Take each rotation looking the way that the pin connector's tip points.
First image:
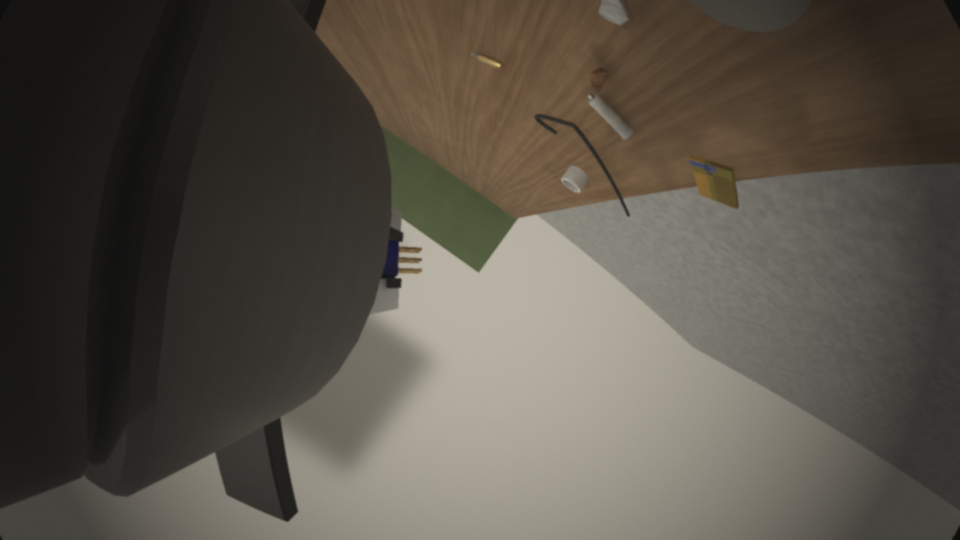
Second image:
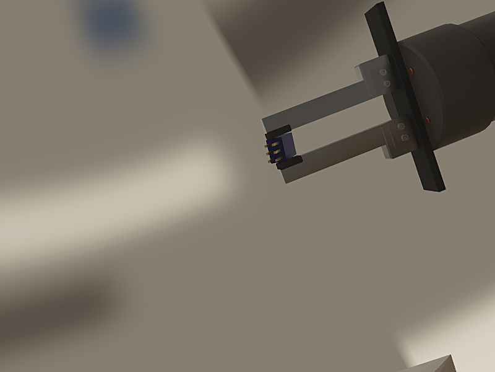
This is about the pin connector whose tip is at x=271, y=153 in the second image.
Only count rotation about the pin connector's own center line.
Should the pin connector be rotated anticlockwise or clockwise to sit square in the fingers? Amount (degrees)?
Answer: Clockwise, 8 deg

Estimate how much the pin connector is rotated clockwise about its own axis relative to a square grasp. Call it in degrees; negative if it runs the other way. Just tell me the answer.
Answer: -8
